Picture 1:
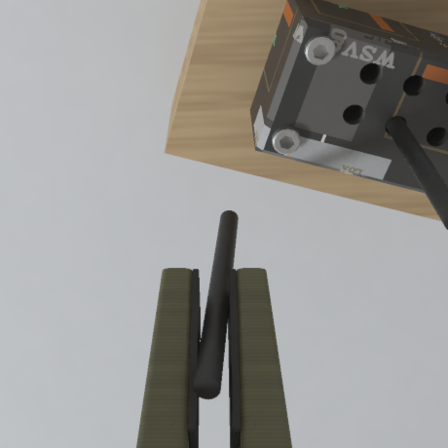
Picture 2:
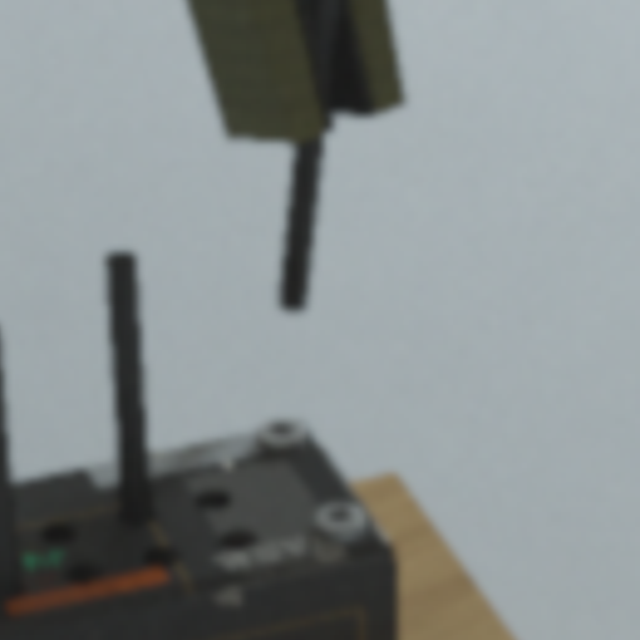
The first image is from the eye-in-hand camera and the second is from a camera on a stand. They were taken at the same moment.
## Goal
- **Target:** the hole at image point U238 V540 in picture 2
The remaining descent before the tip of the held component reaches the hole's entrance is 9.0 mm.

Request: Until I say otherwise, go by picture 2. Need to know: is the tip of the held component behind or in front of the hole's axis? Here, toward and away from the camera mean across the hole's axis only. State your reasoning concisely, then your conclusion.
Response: Picture 2: tip at (292, 305), hole at (238, 540)
Picture 1: tip at (229, 218), hole at (371, 73)
Let g be the gap along the axis, d the offset away from picture 2's camera, and s the offset to the right in picture 2
s ≈ 8.2 mm
In picture 2 it looks 30.7 mm out along the axis: 0.84 g + 0.54 d - 0.01 s = 30.7
In picture 1 it looks -43.0 mm across the axis (right is positive): -0.94 d - 0.35 s = -43.0
Solving: g = 9.2 mm, d = 42.7 mm
So: behind

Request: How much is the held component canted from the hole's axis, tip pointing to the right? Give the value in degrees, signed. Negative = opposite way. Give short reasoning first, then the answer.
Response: Tip at (292, 305)
30 mm back along its center line: (313, 106)
If it were straight, that would be at (284, 103)
The difference has a component of 28.5 px to the right
At about 7.75 px/mm, that's 28.5 / 7.75 = 3.7 mm
Its tail end leans asin(3.7 / 30) = 7° that way, so its tip points to the left
So: -7

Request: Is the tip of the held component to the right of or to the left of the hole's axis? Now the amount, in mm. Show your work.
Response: Tip at (292, 305), hole at (238, 540)
Gap along the axis ≈ 9.0 mm
Pushed straight in, it lands at (294, 363)
Its miss has a component of 63.6 px to the right
Scale that way ≈ 7.75 px/mm
Offset = 63.6 / 7.75 = 8.2 mm
So: right, 8.2 mm

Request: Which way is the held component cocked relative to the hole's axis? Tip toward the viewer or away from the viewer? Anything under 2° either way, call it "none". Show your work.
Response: If it were straight, the held component would be seen about 60° from end-on
It's seen about 59° from end-on
Its tail end leans 60 - 59 = 1° toward the viewer, so its tip points away from the viewer
So: none
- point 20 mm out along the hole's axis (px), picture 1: (396, 112)
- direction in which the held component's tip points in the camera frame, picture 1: [0.09, -0.34, 0.94]
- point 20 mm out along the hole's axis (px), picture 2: (231, 402)
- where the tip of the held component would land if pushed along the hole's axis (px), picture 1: (228, 196)

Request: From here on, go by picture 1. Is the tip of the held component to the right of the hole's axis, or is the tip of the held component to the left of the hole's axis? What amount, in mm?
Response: left, 38.2 mm

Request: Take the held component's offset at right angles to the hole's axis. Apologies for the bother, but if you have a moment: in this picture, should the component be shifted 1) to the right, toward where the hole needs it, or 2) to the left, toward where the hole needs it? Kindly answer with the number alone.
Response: 1
